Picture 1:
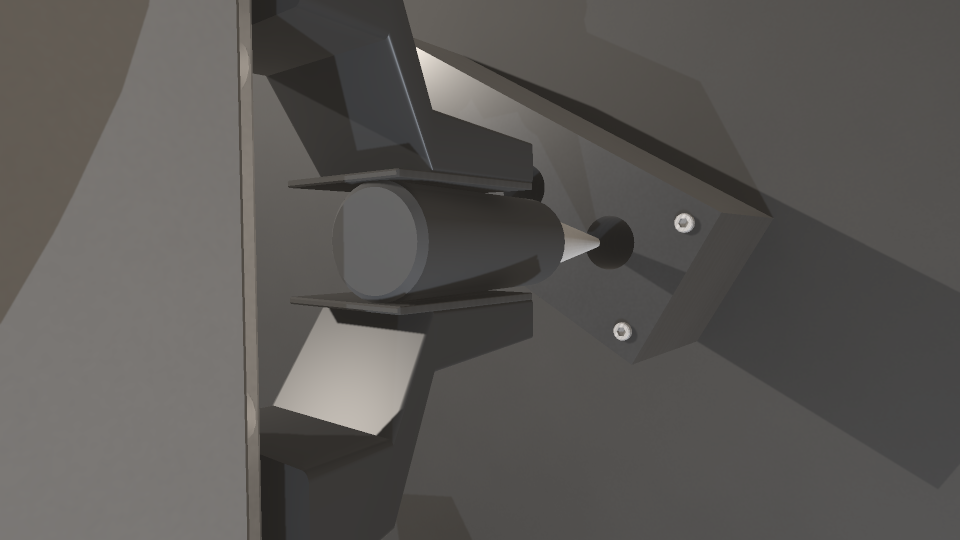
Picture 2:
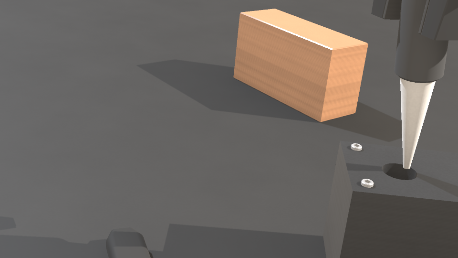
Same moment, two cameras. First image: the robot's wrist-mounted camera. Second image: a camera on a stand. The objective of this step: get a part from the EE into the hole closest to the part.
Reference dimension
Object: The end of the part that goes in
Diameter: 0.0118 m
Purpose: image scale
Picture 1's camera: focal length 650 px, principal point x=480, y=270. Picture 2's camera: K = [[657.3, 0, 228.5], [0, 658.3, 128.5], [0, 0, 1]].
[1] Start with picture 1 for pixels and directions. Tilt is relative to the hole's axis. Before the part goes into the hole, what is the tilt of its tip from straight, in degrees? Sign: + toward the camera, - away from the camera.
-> -7°
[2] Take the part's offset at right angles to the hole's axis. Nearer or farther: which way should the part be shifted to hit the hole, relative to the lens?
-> Nearer
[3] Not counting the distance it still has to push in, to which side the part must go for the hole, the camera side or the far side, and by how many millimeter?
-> To the camera side, 2.9 mm.
